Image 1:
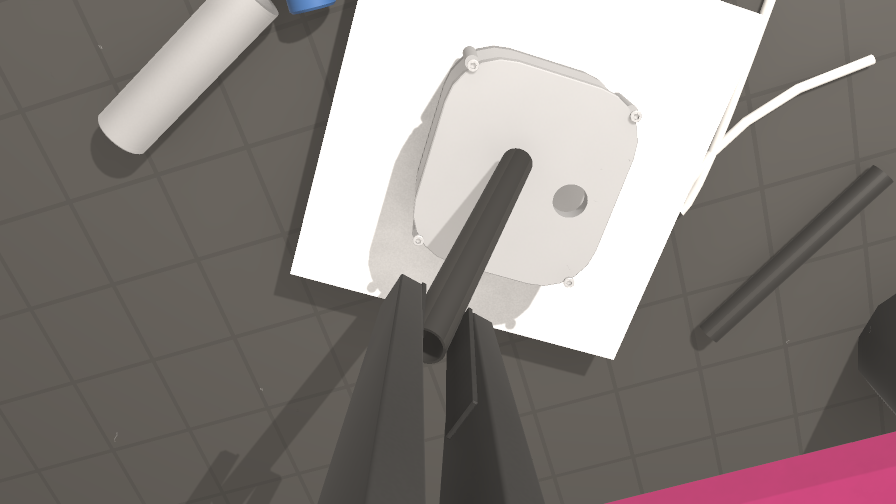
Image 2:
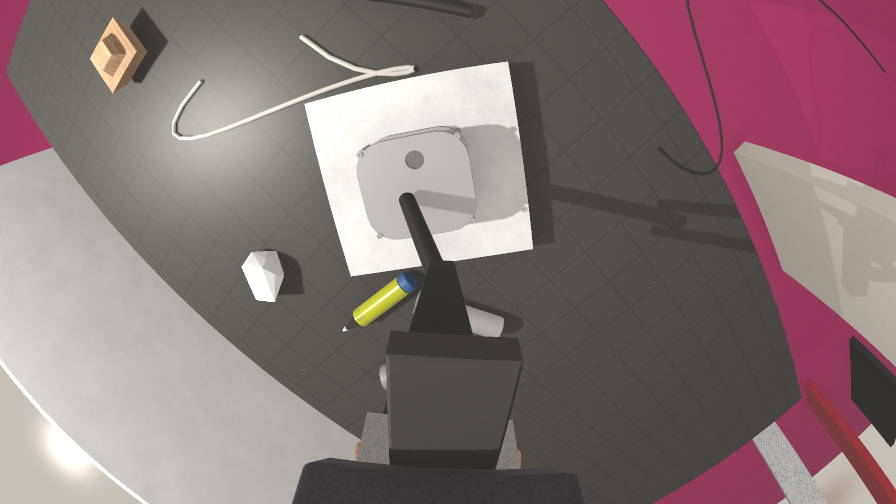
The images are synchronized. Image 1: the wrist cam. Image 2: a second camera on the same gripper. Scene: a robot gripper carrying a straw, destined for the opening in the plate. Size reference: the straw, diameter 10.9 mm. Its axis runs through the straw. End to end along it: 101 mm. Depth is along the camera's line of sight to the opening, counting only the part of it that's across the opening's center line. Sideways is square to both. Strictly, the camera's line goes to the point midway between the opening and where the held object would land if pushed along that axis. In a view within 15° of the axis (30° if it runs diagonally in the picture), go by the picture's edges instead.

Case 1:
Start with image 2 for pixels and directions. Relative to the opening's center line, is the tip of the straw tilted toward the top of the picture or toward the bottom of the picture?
up

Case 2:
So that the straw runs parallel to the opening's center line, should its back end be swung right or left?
left

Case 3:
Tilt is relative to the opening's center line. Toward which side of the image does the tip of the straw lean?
Left

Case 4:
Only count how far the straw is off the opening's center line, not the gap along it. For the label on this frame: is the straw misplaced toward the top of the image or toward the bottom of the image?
Bottom

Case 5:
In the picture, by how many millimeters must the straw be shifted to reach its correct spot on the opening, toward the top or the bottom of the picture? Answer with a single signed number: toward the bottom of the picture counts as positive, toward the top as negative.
-25.5 mm

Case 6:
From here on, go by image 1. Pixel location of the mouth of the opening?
(570, 201)

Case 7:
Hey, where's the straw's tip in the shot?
(517, 162)

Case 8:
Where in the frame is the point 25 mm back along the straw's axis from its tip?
(499, 196)

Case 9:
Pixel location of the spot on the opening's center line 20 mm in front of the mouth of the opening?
(579, 220)

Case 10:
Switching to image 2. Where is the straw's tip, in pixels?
(406, 199)

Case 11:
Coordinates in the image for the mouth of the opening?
(414, 159)

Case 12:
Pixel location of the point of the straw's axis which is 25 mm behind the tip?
(414, 217)

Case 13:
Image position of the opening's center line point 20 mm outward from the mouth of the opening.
(410, 165)

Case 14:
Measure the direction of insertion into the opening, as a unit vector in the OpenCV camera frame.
[0.03, -0.40, 0.91]

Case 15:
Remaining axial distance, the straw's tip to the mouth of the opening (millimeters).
6.3 mm

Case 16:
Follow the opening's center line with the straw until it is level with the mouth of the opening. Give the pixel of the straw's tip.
(408, 197)

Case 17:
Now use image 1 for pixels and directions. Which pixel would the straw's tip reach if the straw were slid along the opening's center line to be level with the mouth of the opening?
(515, 157)

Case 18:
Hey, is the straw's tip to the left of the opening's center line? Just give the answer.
yes

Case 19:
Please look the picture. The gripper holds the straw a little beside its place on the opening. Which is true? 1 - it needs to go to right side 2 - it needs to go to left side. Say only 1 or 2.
1
